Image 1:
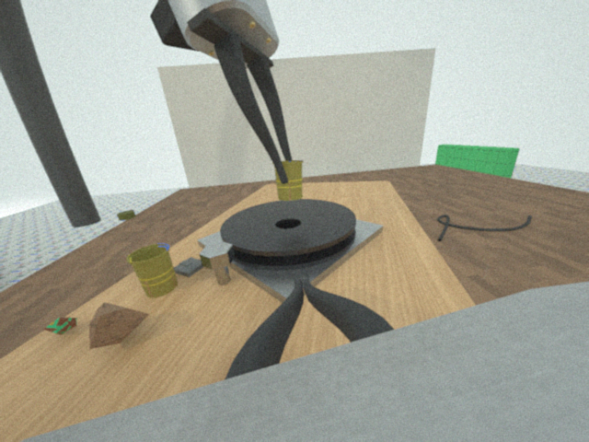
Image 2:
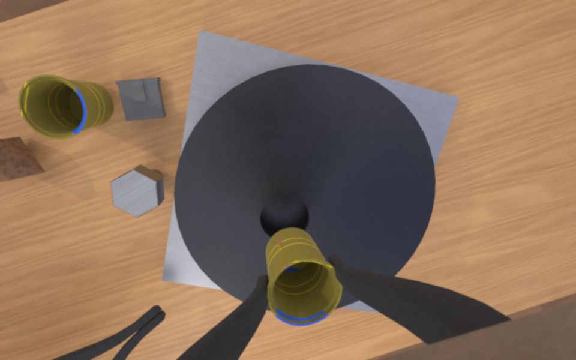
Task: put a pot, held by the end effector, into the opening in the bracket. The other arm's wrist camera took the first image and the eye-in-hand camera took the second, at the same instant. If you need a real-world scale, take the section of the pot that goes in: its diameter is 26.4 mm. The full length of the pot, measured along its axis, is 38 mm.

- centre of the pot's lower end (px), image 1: (290, 197)
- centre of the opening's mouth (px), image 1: (288, 223)
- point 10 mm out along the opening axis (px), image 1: (287, 215)
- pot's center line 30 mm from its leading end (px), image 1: (288, 169)
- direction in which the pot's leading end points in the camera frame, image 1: [0.06, 0.95, 0.31]
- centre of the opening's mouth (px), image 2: (284, 218)
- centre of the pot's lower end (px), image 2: (290, 250)
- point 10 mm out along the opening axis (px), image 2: (286, 225)
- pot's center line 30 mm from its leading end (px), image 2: (301, 282)
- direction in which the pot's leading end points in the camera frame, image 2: [-0.15, -0.25, 0.96]
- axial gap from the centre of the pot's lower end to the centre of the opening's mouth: 3.06 cm
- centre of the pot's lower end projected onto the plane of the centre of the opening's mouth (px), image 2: (286, 226)
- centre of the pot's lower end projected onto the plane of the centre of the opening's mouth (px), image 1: (292, 223)
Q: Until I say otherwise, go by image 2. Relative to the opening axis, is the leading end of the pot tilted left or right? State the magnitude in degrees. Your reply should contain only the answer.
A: left, 4 degrees
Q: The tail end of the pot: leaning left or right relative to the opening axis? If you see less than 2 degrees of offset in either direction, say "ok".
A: right
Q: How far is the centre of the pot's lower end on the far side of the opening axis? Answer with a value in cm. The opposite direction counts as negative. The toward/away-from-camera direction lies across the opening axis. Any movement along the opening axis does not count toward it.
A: 0.57
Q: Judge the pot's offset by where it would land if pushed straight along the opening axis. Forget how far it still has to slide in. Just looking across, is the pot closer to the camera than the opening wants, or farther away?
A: farther away
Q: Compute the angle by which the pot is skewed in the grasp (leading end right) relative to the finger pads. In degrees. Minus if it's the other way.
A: -4
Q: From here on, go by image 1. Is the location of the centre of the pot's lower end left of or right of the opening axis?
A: right
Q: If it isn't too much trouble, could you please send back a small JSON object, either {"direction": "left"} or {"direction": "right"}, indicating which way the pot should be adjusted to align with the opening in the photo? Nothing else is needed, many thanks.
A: {"direction": "left"}
